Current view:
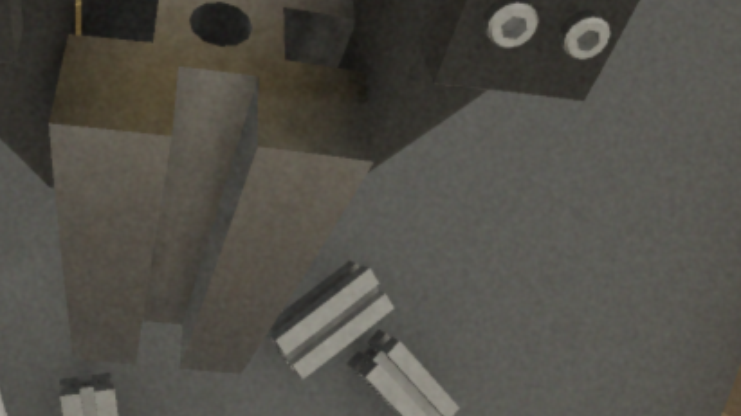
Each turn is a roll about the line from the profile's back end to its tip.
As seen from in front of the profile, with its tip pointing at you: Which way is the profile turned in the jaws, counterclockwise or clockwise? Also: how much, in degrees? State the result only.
5° counterclockwise

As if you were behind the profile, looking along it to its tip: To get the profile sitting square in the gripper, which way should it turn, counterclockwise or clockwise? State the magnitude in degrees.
5° counterclockwise

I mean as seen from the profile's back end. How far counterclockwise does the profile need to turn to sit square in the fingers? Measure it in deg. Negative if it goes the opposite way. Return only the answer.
5

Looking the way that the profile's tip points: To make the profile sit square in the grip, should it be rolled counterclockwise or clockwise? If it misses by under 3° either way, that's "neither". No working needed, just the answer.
counterclockwise
